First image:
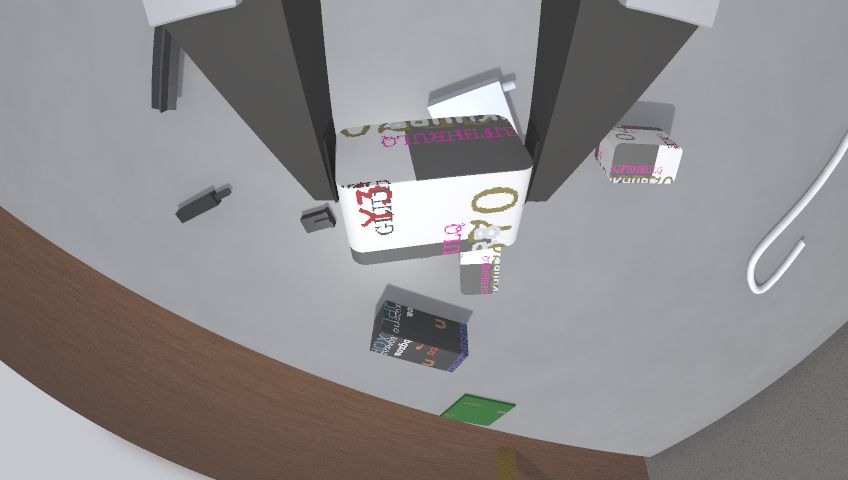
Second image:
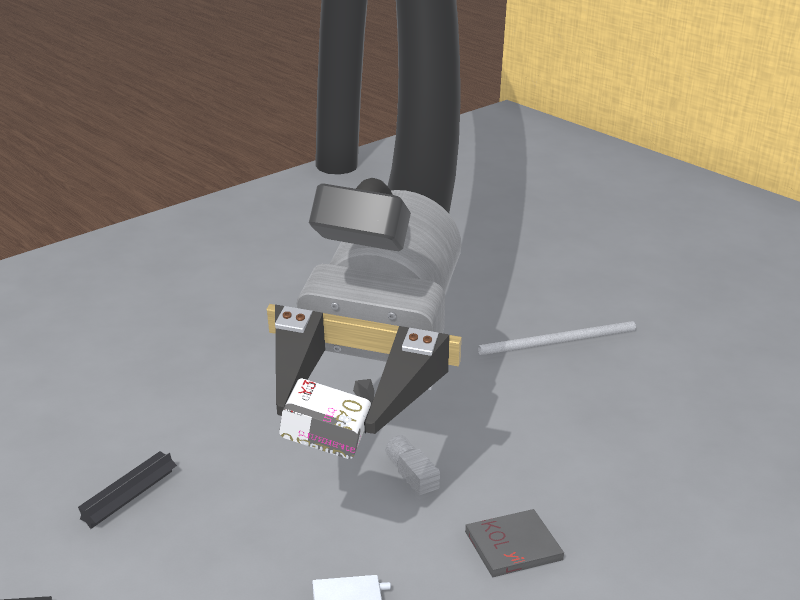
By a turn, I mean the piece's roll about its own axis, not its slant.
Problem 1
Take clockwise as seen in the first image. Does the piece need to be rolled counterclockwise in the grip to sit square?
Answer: no
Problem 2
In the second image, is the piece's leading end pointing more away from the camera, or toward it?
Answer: toward
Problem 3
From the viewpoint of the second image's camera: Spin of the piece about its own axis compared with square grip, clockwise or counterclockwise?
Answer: clockwise
